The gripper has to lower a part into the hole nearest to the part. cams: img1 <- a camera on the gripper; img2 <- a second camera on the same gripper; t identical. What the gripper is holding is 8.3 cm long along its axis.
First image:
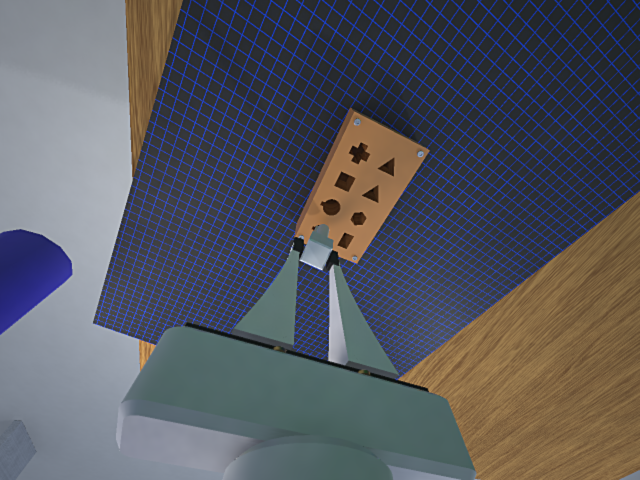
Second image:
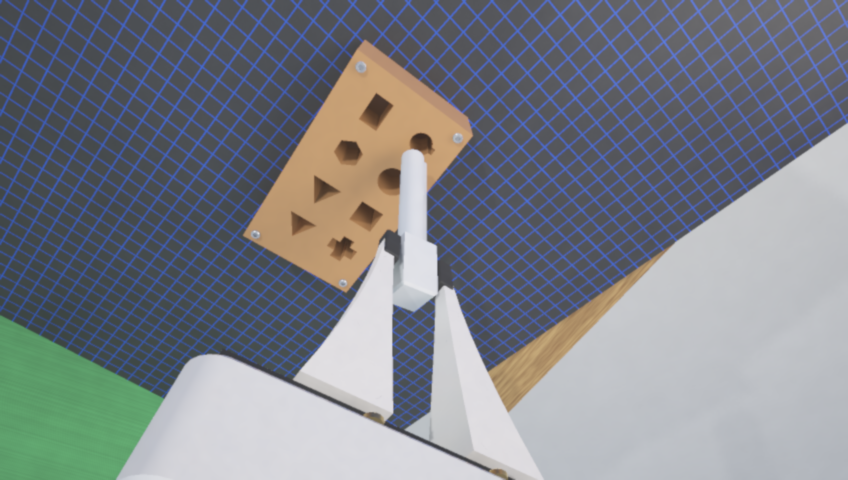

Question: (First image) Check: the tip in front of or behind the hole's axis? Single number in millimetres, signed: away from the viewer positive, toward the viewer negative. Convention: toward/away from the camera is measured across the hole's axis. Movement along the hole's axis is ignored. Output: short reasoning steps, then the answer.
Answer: The first image: tip at (323, 230), hole at (319, 230)
The second image: tip at (412, 158), hole at (421, 144)
Let g be the gap along the axis, d the offset away from the first image's camera, and s the offset to the right in the first image
s ≈ 3.2 mm
In the first image it looks -0.6 mm out along the axis: 0.48 g + 0.88 d - 0.01 s = -0.6
In the second image it looks 7.1 mm out along the axis: 0.33 g - 0.93 d - 0.17 s = 7.1
Solving: g = 8.4 mm, d = -5.2 mm
Final answer: -5.2
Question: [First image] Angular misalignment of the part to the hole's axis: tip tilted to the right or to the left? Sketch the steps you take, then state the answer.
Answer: Tip at (323, 230)
50 mm back along its center line: (319, 242)
If it were straight, that would be at (323, 262)
The difference has a component of 4.2 px to the left
At about 1.36 px/mm, that's 4.2 / 1.36 = 3.1 mm
Its tail end leans asin(3.1 / 50) = 4° that way, so its tip points to the right
Final answer: Right
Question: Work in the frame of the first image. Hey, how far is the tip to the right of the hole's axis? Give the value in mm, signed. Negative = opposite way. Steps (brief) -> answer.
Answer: Tip at (323, 230), hole at (319, 230)
Gap along the axis ≈ 8.5 mm
Pushed straight in, it lands at (323, 225)
Its miss has a component of 3.4 px to the right
Scale that way ≈ 1.07 px/mm
Offset = 3.4 / 1.07 = 3.2 mm
Final answer: +3.2
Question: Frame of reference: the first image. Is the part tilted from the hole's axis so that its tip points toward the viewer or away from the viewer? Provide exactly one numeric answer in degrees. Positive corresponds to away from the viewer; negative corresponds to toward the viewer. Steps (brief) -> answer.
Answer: Tip at (323, 230)
50 mm back along its center line: (319, 242)
If it were straight, that would be at (323, 262)
The difference has a component of 17.7 px toward the viewer
At about 1.13 px/mm, that's 17.7 / 1.13 = 15.7 mm
Its tail end leans asin(15.7 / 50) = 18° that way, so its tip points away from the viewer
Final answer: +18
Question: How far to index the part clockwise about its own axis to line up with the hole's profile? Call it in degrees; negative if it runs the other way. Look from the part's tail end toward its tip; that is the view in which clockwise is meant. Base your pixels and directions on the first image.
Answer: +1
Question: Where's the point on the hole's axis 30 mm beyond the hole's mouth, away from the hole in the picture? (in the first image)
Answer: (319, 247)
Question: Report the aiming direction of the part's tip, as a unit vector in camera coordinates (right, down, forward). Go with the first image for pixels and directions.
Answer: [0.07, -0.22, 0.97]
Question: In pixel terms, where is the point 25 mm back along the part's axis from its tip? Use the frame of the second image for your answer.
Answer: (411, 193)
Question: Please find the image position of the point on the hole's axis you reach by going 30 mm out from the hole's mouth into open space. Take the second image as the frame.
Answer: (420, 166)
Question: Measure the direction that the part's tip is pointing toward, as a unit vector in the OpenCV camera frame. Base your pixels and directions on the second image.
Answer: [0.00, -0.76, 0.65]
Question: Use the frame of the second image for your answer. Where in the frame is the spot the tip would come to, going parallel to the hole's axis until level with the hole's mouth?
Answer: (413, 152)
